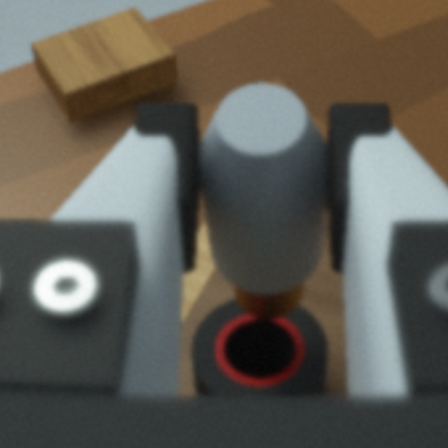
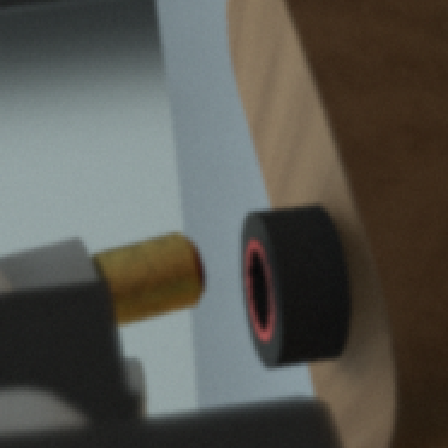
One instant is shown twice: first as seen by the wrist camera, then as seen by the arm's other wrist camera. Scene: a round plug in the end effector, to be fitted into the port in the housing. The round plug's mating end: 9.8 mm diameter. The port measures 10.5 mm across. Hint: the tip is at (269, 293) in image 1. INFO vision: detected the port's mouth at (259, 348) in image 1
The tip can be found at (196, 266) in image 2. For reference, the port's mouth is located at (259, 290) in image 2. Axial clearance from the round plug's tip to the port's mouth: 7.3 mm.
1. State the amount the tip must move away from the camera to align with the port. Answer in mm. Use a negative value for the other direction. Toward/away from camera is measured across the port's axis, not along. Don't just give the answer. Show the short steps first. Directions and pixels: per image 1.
Image 1: tip at (269, 293), port at (259, 348)
Image 2: tip at (196, 266), port at (259, 290)
Let g be the gap along the axis, d the offset away from image 1's camera, and s the offset to the right in image 1
s ≈ 1.3 mm
In image 1 it looks 7.7 mm out along the axis: 0.56 g + 0.83 d - 0.01 s = 7.7
In image 2 it looks 7.6 mm out along the axis: 0.97 g + 0.17 d - 0.17 s = 7.6
Solving: g = 7.3 mm, d = 4.4 mm
Answer: -4.4

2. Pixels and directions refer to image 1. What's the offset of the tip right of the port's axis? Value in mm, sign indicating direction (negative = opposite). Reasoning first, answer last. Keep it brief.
Tip at (269, 293), port at (259, 348)
Gap along the axis ≈ 7.3 mm
Pushed straight in, it lands at (268, 323)
Its miss has a component of 9.1 px right
Scale that way ≈ 6.92 px/mm
Offset = 9.1 / 6.92 = 1.3 mm
Answer: +1.3

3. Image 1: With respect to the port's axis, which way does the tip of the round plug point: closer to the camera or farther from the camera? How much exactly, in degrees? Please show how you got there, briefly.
Tip at (269, 293)
30 mm back along its center line: (263, 171)
If it were straight, that would be at (270, 139)
The difference has a component of 30.2 px closer to the camera
At about 6.04 px/mm, that's 30.2 / 6.04 = 5.0 mm
Its rear end leans asin(5.0 / 30) = 10° that way, so its tip points farther from the camera
Answer: farther, 10 degrees

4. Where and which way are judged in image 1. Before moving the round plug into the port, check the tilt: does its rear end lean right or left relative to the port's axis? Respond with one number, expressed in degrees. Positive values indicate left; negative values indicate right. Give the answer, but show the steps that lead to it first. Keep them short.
Tip at (269, 293)
30 mm back along its center line: (263, 171)
If it were straight, that would be at (270, 139)
The difference has a component of 6.7 px left
At about 8.61 px/mm, that's 6.7 / 8.61 = 0.8 mm
Its rear end leans asin(0.8 / 30) = 2° that way, so its tip points right
Answer: +2

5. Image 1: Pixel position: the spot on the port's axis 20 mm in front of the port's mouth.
(259, 261)

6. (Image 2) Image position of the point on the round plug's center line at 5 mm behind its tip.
(159, 276)

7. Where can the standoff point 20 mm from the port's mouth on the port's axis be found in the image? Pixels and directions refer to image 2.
(103, 310)

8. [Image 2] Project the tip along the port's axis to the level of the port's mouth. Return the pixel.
(251, 259)
